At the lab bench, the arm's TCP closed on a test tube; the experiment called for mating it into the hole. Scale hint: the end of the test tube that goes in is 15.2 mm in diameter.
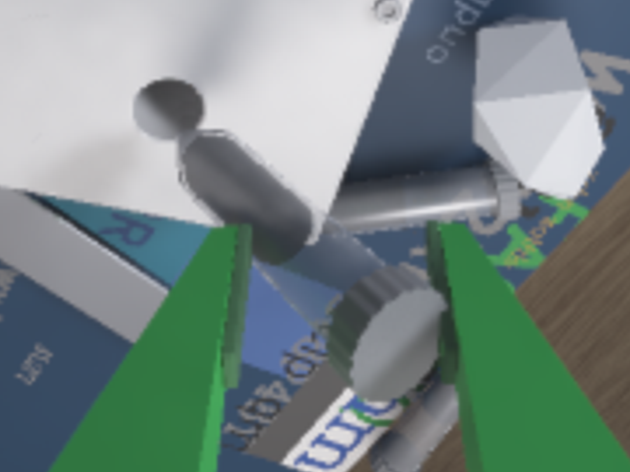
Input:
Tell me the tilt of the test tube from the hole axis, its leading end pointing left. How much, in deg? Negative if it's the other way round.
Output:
26.2

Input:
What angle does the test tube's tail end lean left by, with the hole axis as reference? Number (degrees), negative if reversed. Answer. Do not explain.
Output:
-26.2

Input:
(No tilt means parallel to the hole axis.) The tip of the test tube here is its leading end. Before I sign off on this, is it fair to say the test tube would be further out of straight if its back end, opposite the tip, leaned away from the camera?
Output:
No

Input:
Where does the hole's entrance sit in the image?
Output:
(167, 111)

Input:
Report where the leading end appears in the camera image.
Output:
(184, 137)

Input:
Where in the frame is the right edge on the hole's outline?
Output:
(203, 113)

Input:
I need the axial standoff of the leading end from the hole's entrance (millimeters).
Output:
11.4

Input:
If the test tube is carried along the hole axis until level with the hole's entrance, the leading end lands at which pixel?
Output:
(185, 110)
